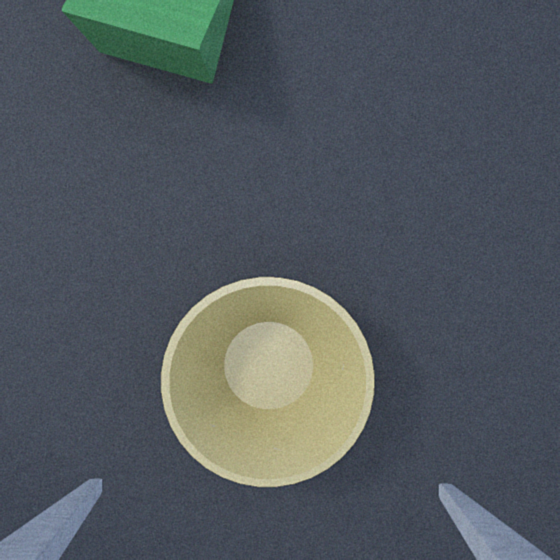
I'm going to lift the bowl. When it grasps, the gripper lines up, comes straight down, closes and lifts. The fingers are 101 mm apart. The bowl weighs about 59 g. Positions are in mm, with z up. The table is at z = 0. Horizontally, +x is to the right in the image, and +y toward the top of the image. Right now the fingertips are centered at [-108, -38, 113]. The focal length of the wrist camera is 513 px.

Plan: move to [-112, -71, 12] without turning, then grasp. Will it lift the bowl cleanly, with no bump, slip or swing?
No

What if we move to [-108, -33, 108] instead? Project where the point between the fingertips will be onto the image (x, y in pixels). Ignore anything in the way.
[271, 465]

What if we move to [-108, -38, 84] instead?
[271, 448]

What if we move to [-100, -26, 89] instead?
[294, 421]
